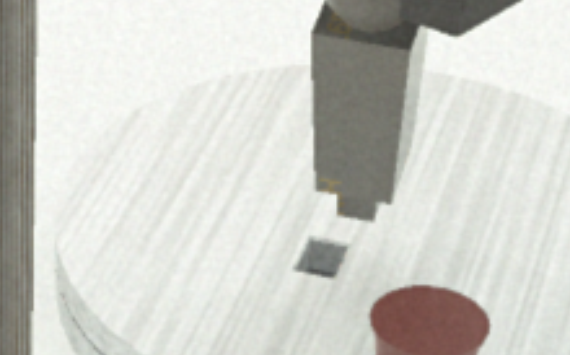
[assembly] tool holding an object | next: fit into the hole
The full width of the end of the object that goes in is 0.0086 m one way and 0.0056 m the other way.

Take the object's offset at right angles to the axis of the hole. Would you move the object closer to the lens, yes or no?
Yes

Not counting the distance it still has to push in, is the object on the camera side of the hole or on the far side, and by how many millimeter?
On the far side, 5 mm.

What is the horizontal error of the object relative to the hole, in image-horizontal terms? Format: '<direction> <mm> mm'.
right 5 mm

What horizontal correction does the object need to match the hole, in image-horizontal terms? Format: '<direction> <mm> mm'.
left 5 mm

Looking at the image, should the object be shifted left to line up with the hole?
Yes

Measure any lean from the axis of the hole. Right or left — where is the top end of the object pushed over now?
It is pushed over to the left.

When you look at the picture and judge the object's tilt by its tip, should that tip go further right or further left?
The tip should go further left.

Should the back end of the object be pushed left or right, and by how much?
Right, 2°

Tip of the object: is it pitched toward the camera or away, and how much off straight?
Away, 7°

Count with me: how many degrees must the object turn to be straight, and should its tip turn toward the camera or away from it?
7 degrees, toward the camera.

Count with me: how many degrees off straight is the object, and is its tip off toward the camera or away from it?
7 degrees, away from the camera.
